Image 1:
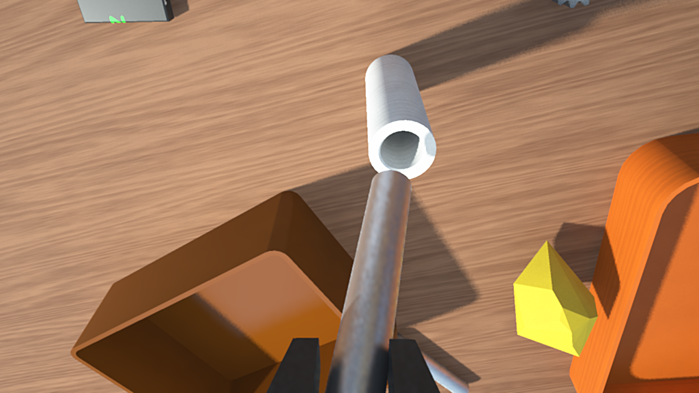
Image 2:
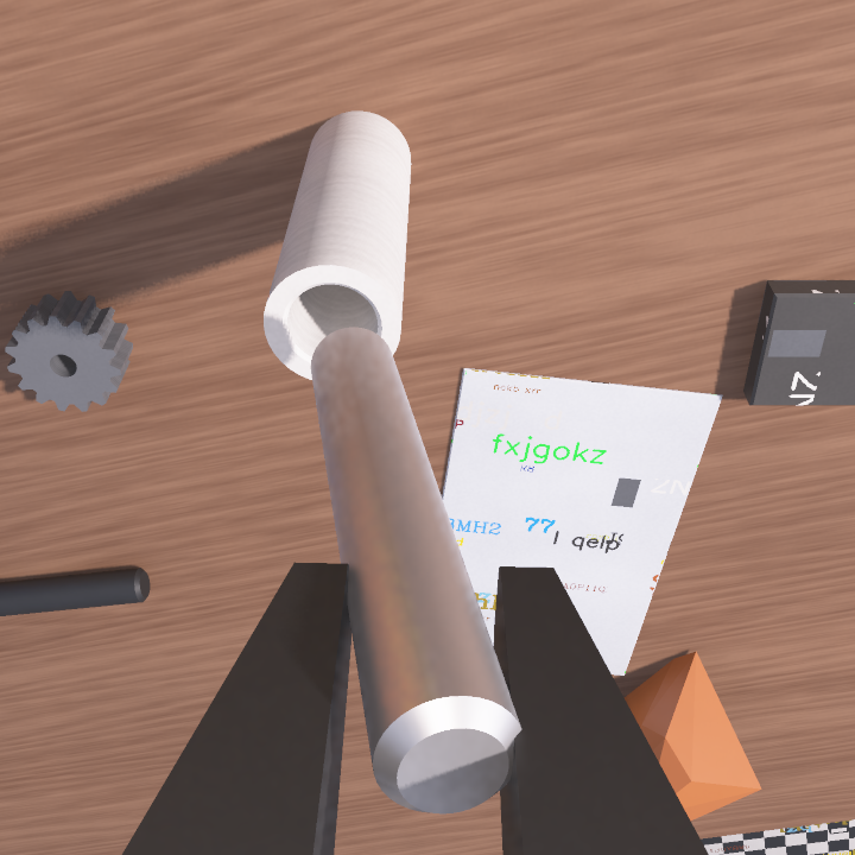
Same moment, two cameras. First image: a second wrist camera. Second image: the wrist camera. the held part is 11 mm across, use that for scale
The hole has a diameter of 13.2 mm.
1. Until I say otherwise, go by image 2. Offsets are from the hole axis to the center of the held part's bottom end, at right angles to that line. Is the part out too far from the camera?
No
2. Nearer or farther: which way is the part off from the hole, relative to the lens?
Nearer
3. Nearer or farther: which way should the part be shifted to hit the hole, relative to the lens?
Farther
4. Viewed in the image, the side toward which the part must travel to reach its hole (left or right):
Left
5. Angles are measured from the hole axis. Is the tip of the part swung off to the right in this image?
No.
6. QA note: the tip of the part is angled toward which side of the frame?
Left
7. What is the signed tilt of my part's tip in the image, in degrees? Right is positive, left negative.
-8°
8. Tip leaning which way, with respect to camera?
Away from the camera.
